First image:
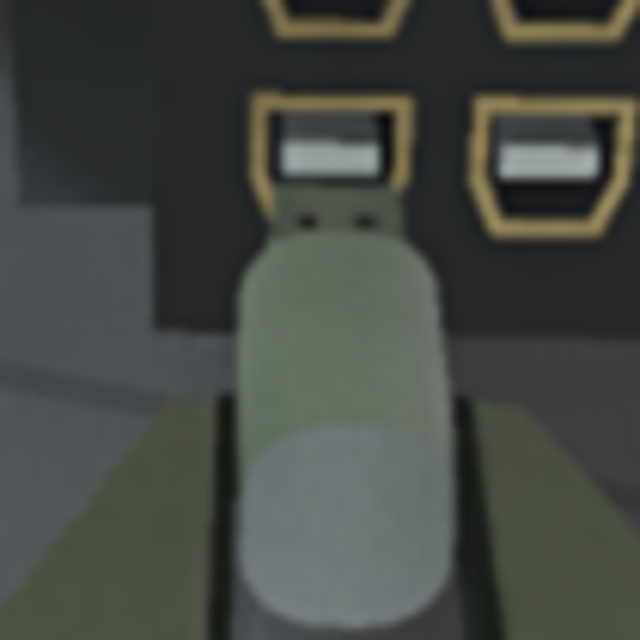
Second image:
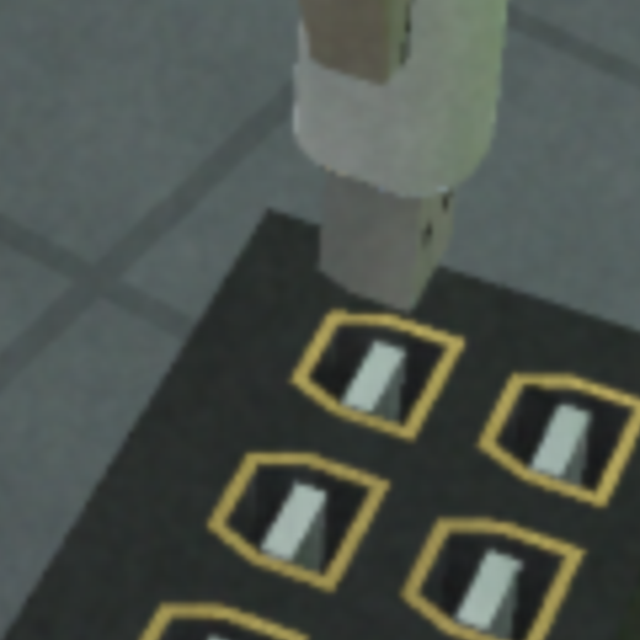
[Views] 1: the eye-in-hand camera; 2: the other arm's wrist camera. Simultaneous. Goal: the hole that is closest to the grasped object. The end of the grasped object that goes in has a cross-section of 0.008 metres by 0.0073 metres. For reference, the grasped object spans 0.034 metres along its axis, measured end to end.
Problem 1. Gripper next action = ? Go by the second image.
It's lined up and straight, so slide it straight in.
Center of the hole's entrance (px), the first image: [330, 164]
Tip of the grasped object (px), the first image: [332, 235]
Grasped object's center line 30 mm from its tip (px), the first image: [345, 487]
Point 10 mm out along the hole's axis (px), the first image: [333, 230]
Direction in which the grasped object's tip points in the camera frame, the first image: [0.03, -0.53, 0.85]
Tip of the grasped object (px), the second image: [381, 261]
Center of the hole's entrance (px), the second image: [374, 368]
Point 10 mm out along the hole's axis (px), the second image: [383, 266]
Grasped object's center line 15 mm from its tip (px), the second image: [395, 100]
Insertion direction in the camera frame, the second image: [-0.04, 0.82, 0.57]
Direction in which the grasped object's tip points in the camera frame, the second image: [-0.04, 0.82, 0.57]
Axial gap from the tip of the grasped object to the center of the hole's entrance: 10 mm
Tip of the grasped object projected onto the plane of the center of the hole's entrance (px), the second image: [372, 367]
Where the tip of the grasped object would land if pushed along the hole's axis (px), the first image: [329, 166]
